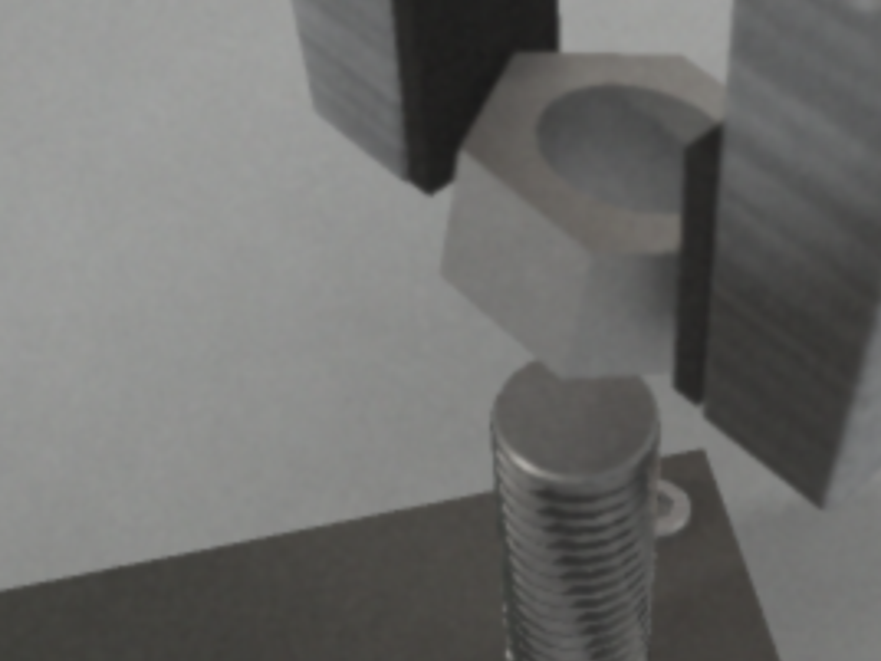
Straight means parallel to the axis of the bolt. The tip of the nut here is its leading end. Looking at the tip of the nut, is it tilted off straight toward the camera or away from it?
Toward

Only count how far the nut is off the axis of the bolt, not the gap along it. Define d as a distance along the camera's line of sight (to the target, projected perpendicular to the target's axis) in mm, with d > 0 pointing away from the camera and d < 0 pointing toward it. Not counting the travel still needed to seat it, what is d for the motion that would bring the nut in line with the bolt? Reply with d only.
-0.7

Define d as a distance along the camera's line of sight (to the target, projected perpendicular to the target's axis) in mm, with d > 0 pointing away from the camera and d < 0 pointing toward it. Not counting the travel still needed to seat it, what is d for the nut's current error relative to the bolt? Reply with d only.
0.7

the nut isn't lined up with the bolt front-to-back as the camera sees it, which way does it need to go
forward, toward the camera

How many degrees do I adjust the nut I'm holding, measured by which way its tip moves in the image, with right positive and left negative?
11°

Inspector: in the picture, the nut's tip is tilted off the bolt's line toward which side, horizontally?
Left

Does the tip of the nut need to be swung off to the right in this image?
Yes.

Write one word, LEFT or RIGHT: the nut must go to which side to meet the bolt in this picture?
LEFT

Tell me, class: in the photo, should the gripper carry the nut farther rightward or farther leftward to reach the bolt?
It should carry it farther leftward.
